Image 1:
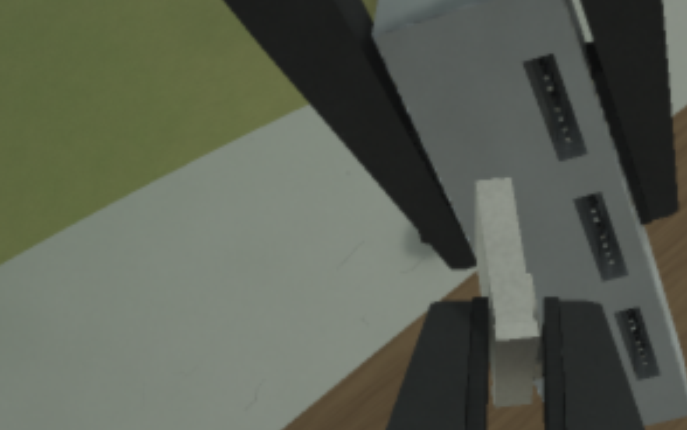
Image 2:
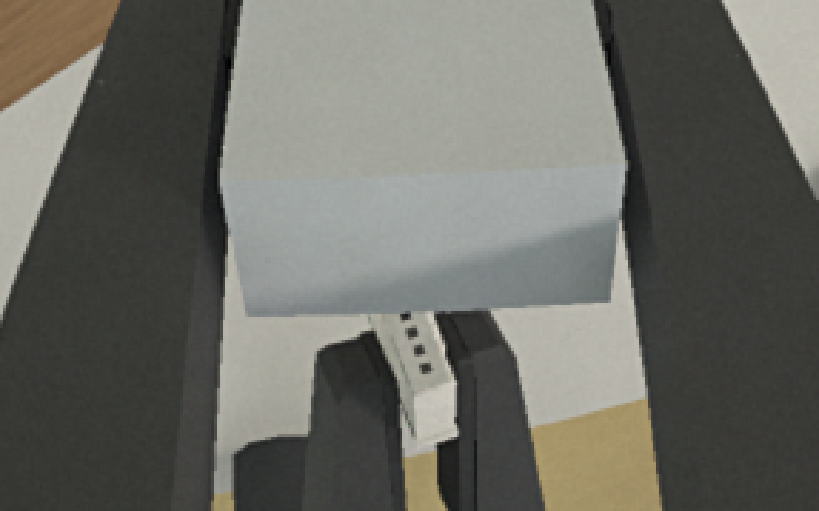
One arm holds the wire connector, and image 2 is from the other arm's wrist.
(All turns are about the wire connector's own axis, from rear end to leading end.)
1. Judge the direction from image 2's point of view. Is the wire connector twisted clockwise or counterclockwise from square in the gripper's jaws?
counterclockwise
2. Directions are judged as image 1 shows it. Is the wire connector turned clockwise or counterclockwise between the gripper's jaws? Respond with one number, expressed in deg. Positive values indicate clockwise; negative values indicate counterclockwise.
2
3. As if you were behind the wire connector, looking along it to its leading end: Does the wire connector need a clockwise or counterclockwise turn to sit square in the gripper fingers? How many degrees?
counterclockwise, 2 deg
